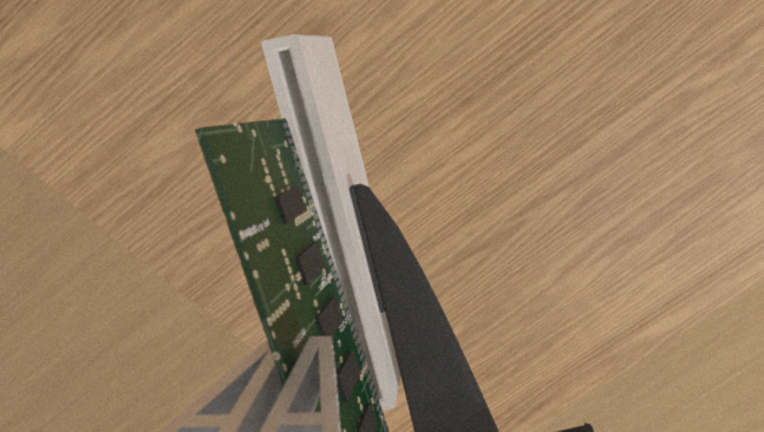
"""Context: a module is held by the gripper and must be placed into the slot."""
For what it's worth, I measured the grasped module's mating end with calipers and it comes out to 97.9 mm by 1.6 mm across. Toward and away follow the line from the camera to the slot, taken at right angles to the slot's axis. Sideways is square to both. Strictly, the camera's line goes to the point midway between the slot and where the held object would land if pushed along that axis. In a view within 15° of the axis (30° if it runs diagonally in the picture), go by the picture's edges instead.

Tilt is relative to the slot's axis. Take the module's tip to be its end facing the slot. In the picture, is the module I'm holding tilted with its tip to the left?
No

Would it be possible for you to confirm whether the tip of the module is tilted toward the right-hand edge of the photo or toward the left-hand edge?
It is tilted toward the right-hand edge.

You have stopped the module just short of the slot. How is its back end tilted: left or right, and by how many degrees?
Left, 4.3°

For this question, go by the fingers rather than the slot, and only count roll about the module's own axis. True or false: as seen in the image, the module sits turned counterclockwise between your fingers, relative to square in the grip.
True

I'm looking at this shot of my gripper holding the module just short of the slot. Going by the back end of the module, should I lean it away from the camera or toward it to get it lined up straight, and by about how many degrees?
Away from the camera, 2.9°

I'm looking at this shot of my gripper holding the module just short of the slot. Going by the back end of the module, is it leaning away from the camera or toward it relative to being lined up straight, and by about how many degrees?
Toward the camera, 2.9°

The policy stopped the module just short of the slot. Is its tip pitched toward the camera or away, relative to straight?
Its tip is pitched away from the camera.

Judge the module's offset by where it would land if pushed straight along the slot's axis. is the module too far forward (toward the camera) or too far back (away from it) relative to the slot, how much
too far back, 11.2 mm

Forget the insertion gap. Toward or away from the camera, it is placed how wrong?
Too far away from the camera

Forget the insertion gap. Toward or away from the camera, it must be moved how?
Toward the camera

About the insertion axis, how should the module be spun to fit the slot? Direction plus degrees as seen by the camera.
CW 4.7°

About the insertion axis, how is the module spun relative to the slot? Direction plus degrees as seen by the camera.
CCW 4.7°

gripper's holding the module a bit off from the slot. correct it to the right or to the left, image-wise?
to the left
